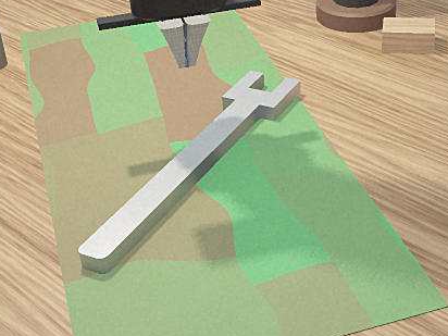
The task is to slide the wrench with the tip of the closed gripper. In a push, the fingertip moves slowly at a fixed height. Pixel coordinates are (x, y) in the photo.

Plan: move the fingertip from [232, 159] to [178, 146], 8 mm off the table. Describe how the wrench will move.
It slides, and turns clockwise by about 15° (seen from above).
